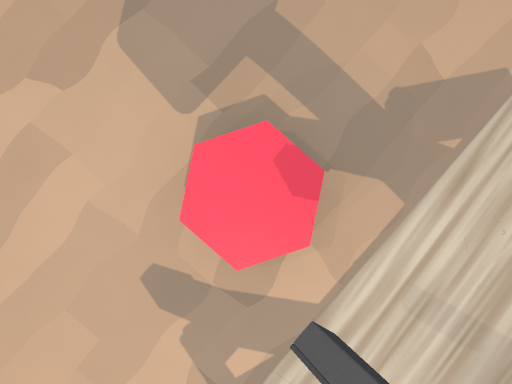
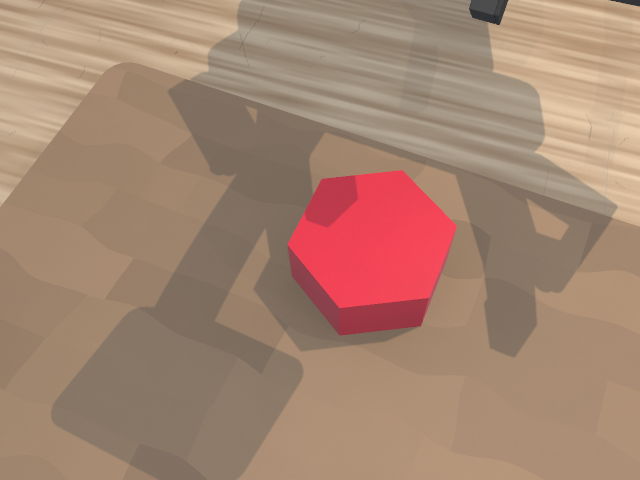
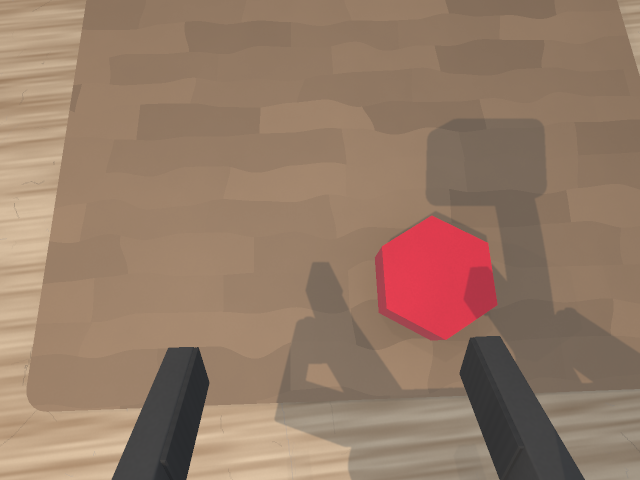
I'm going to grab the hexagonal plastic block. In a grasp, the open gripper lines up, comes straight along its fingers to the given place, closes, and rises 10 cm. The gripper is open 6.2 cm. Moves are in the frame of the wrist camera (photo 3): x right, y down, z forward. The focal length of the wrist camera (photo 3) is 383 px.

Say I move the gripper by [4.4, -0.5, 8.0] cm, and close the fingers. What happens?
It's held firmly, and lifts cleanly.

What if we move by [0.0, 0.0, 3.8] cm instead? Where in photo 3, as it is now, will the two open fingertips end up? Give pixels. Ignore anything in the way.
[238, 328] and [422, 321]

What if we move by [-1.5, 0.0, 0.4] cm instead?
[150, 359] and [399, 350]
